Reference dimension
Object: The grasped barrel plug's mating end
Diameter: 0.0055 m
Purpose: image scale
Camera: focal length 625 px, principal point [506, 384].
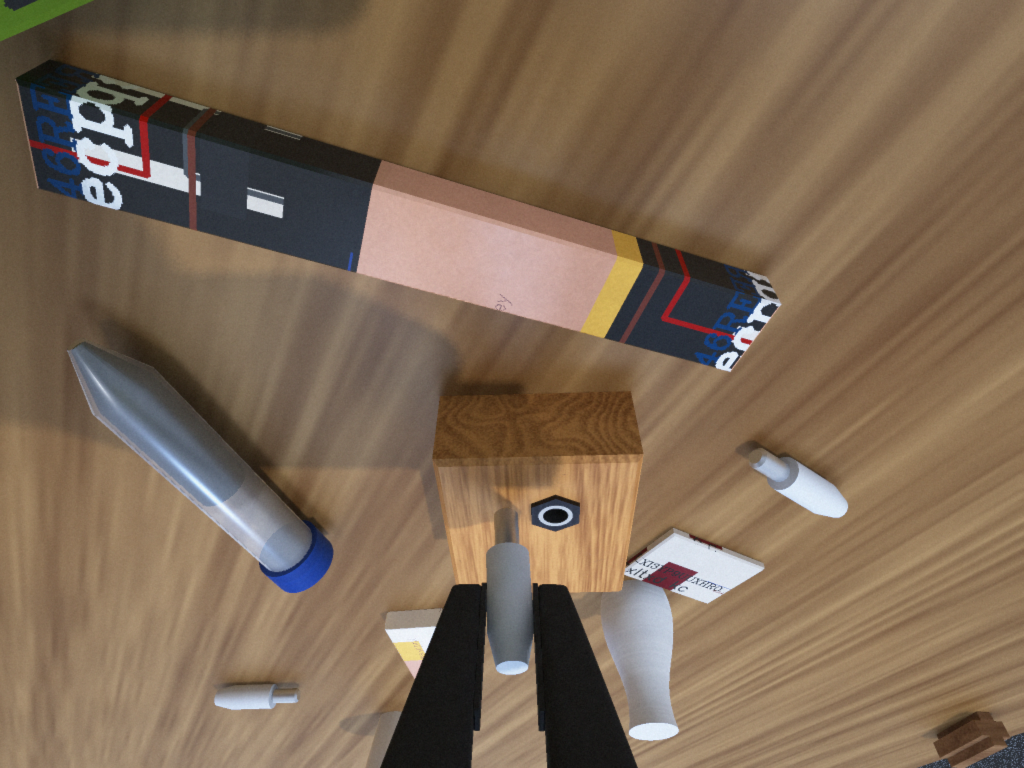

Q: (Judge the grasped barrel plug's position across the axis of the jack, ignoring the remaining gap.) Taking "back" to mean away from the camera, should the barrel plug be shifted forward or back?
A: back
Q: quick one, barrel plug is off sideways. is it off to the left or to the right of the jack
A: to the left
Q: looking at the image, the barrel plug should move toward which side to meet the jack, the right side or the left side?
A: the right side
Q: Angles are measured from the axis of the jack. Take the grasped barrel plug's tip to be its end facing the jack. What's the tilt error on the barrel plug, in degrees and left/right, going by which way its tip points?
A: 2° left
